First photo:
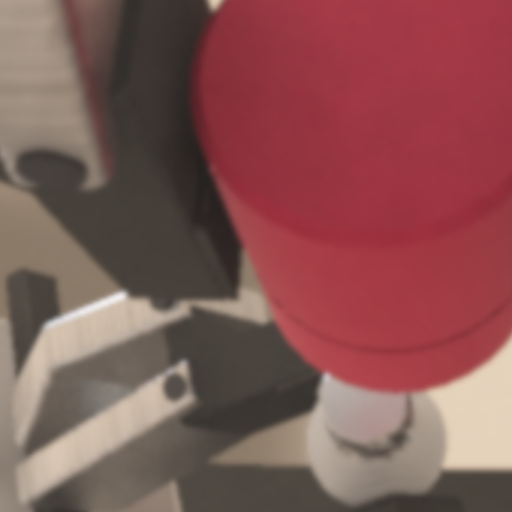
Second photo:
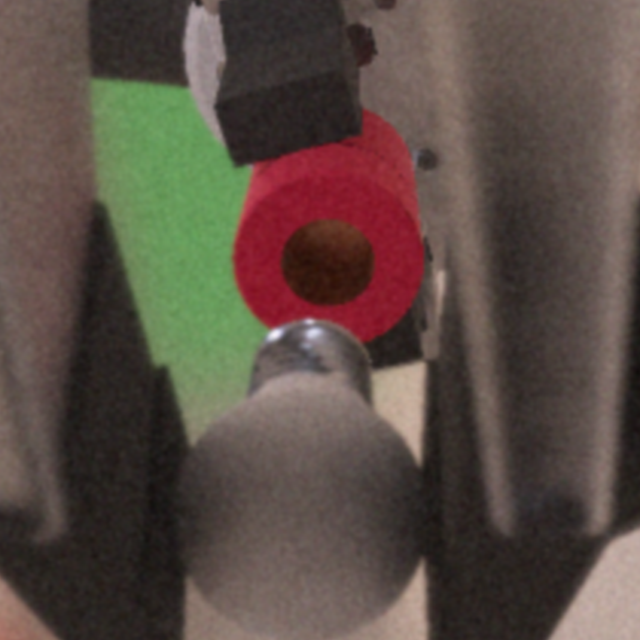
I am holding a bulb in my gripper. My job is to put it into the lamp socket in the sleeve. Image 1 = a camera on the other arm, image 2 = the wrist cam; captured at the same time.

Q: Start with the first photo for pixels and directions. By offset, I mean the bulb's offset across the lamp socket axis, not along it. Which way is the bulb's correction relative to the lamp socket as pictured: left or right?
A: Right
